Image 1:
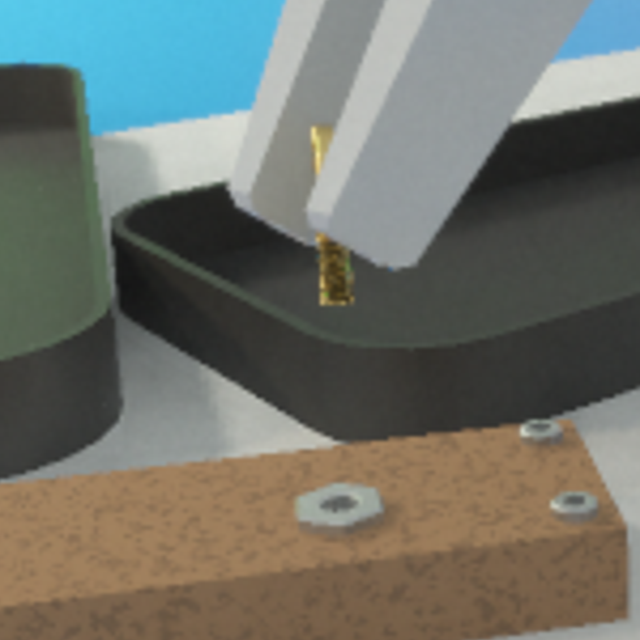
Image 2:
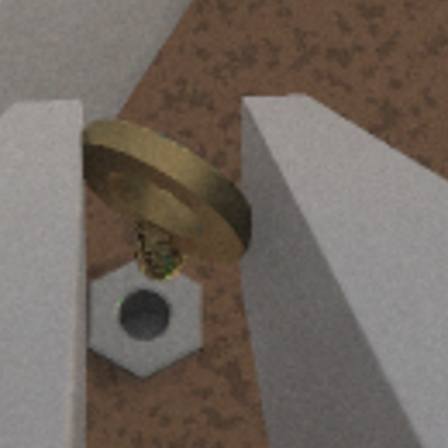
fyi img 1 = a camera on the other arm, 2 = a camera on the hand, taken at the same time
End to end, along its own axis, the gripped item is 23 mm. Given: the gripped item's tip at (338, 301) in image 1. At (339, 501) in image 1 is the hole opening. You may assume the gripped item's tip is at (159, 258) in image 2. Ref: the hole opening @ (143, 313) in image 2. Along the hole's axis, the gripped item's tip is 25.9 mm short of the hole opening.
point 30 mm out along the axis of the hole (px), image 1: (322, 279)
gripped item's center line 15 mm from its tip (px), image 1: (327, 185)
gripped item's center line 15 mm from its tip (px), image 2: (164, 193)
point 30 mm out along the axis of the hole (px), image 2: (138, 204)
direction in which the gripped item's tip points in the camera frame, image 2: [0.01, 0.30, 0.95]
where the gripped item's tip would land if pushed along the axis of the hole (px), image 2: (161, 345)
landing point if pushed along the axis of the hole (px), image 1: (351, 490)

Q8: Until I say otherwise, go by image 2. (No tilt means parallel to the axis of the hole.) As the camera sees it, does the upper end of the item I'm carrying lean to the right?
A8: Yes

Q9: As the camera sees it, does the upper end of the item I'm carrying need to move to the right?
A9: No

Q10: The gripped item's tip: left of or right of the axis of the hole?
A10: right

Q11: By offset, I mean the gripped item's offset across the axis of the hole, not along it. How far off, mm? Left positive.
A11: -2 mm

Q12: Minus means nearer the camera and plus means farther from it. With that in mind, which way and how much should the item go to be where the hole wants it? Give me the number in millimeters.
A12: +3 mm

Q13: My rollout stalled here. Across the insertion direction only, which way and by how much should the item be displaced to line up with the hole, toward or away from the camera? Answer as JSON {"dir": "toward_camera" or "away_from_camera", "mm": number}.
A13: {"dir": "away_from_camera", "mm": 3}
